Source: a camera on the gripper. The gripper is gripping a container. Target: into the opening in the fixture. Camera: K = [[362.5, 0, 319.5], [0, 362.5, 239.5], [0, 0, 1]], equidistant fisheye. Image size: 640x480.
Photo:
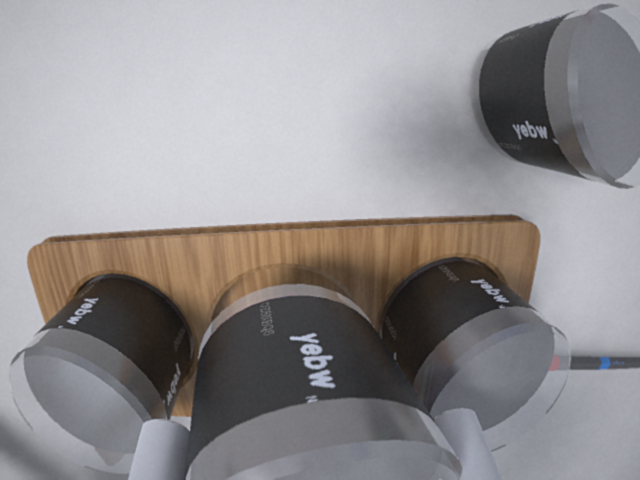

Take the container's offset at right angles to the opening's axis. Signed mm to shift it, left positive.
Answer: 1.4 mm

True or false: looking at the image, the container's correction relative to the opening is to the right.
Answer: False

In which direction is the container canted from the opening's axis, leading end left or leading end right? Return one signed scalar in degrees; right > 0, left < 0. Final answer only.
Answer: -6.8

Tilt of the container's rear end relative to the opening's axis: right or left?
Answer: right

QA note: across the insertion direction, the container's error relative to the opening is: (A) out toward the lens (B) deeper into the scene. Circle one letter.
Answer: A

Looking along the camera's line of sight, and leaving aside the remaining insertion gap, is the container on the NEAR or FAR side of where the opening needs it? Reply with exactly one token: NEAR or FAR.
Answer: NEAR

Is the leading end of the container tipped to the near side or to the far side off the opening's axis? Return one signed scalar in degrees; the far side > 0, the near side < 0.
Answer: -0.3

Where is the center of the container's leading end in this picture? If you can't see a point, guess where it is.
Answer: [289, 362]

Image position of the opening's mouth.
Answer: [285, 338]

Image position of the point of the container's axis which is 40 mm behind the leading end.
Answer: [313, 460]

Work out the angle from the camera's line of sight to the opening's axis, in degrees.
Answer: 33.4 degrees

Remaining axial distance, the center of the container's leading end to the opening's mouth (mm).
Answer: 28.1 mm

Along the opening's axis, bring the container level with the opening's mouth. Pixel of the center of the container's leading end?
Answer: [288, 318]

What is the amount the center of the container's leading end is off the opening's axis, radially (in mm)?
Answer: 9.4 mm
